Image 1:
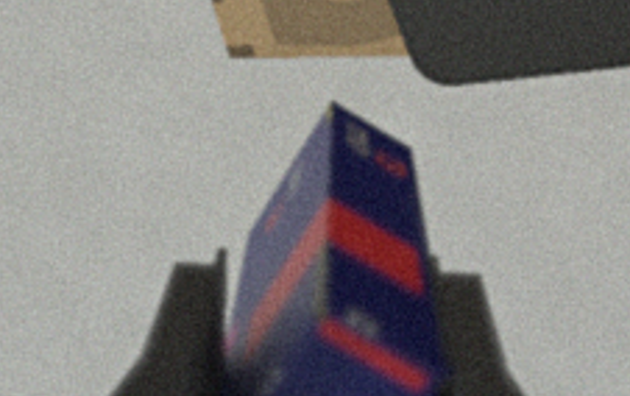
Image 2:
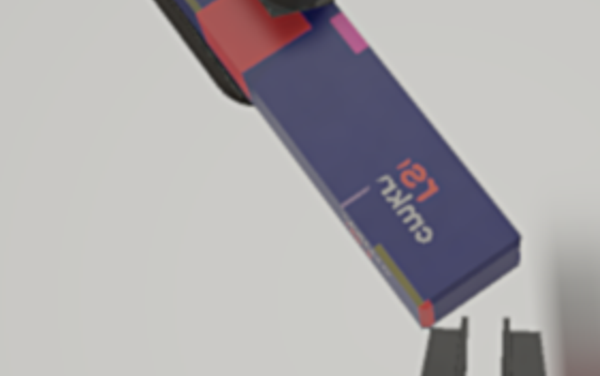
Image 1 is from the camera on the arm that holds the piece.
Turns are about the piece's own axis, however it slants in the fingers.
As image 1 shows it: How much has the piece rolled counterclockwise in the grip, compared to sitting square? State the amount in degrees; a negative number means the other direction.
-30

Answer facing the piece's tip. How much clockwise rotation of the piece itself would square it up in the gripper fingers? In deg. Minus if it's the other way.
+30

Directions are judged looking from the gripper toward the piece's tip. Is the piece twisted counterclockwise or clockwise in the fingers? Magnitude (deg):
30° clockwise
